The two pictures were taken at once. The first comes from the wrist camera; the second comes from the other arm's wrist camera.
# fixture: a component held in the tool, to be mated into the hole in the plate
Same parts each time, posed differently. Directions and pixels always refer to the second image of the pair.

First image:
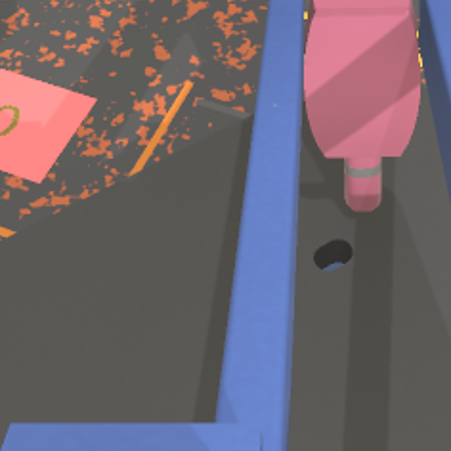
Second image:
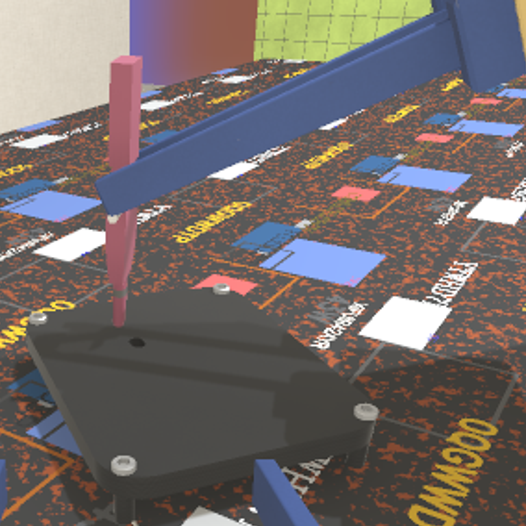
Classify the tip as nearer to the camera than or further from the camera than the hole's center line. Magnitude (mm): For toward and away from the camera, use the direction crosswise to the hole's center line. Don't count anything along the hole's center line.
further, 6 mm
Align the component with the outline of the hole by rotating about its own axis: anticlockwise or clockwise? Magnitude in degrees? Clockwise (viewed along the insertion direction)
anticlockwise, 33°
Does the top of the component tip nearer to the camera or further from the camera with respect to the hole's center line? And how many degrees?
nearer, 2°
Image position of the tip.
[119, 323]

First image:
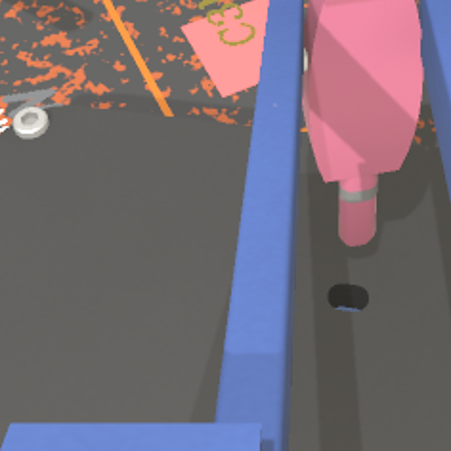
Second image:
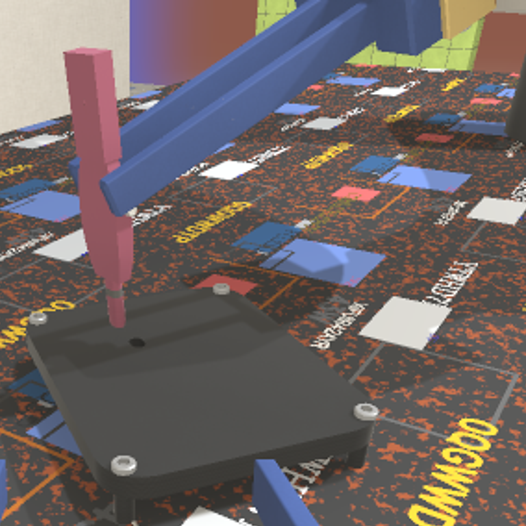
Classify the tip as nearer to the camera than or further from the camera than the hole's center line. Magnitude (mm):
nearer, 2 mm
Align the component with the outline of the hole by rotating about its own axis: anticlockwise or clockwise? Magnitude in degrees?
clockwise, 21°
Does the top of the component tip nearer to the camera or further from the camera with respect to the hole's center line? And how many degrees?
nearer, 2°
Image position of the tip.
[118, 325]

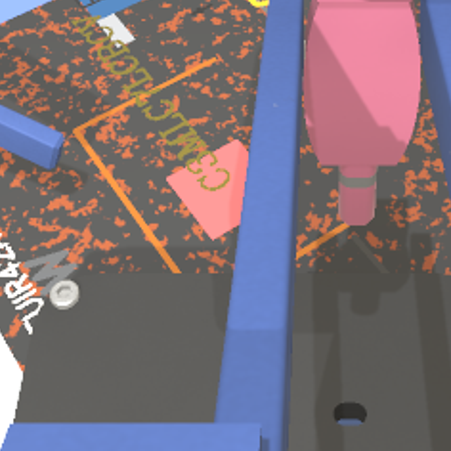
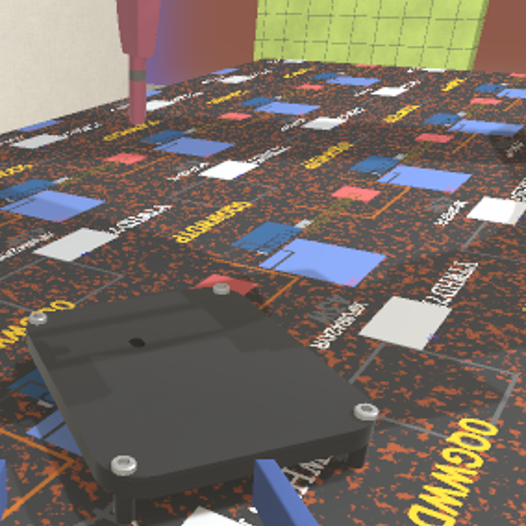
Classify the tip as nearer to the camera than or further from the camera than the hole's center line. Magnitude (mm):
0 mm
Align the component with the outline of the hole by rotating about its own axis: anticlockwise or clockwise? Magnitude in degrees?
0°
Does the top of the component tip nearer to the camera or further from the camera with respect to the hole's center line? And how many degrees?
0°
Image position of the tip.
[137, 123]

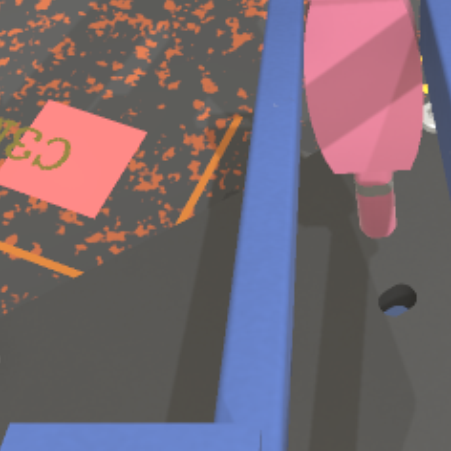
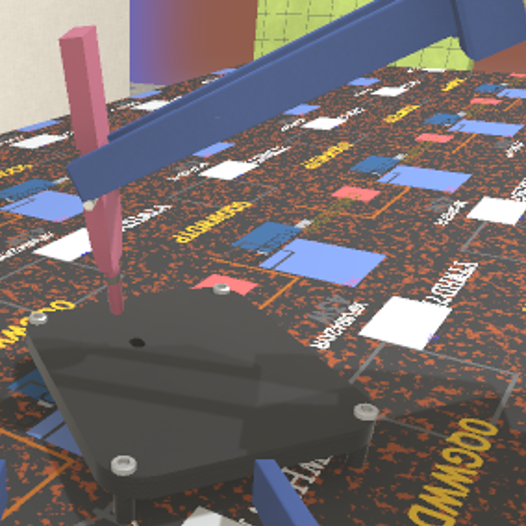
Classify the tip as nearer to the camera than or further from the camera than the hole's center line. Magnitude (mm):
nearer, 2 mm
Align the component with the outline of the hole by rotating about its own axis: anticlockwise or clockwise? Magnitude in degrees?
anticlockwise, 33°
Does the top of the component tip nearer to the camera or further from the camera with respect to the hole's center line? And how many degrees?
nearer, 5°
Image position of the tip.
[118, 311]

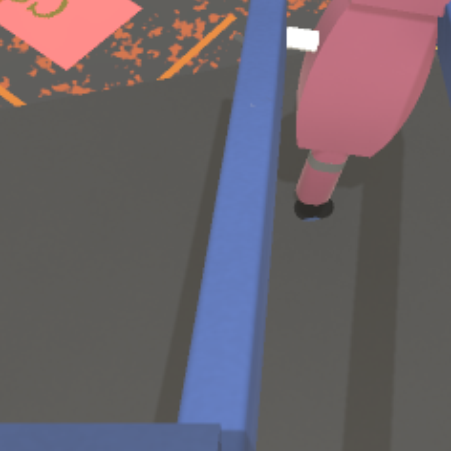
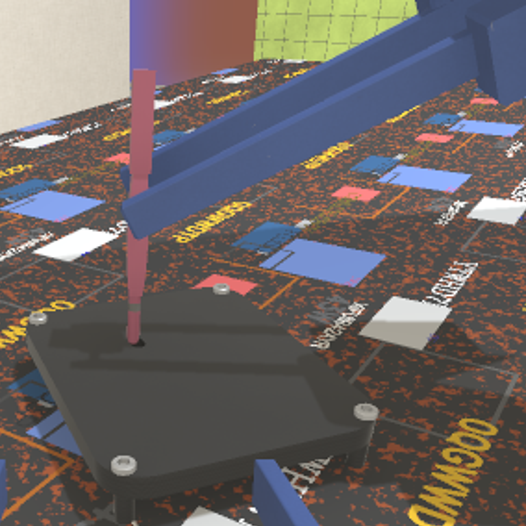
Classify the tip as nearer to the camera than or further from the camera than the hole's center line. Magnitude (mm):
nearer, 1 mm
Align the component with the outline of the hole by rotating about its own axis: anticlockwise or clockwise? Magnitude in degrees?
anticlockwise, 19°
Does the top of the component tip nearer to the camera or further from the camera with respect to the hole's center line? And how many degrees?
further, 7°
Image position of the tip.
[132, 341]
